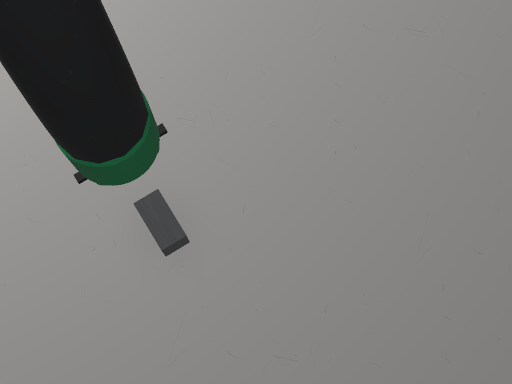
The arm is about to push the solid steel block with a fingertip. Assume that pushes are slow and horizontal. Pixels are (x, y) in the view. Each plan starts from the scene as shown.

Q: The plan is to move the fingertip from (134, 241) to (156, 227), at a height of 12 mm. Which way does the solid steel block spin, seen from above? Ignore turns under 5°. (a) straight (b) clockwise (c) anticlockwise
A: a

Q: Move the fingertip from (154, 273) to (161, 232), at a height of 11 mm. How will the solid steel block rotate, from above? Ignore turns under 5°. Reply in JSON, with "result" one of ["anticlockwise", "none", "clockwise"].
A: {"result": "anticlockwise"}

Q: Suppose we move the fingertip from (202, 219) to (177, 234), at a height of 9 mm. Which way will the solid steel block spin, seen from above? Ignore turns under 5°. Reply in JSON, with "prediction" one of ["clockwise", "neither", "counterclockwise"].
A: {"prediction": "clockwise"}

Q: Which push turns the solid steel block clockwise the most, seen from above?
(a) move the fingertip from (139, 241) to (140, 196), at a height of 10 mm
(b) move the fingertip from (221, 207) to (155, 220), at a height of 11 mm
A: (a)

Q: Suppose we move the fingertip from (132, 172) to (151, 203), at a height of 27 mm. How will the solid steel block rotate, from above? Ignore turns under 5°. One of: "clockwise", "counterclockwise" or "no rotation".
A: no rotation

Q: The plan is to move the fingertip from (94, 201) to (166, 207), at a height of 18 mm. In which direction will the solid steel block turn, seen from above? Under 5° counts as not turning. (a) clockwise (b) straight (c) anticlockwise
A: a
